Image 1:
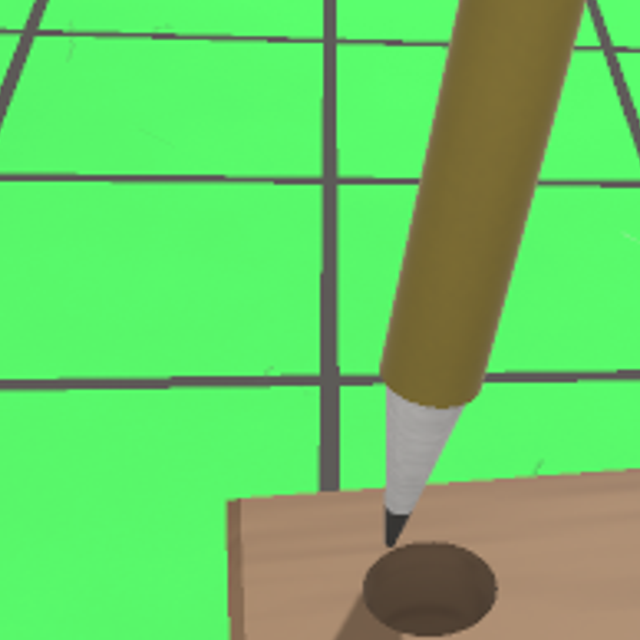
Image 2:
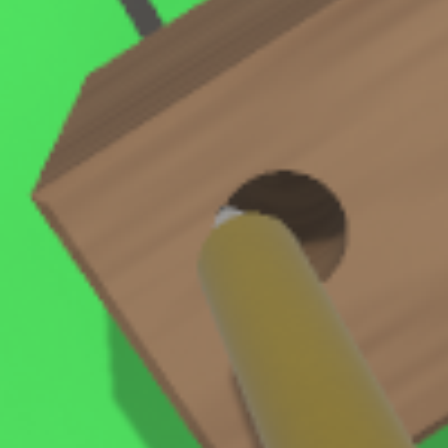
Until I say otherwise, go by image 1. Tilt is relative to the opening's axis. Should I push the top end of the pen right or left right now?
Left
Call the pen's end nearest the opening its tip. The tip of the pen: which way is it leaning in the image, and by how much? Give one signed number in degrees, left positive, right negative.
10°
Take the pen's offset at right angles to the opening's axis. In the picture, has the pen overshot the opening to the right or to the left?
It has overshot to the left.
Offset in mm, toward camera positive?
-3.9 mm
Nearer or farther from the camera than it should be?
farther
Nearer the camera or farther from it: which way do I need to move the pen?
Nearer the camera.
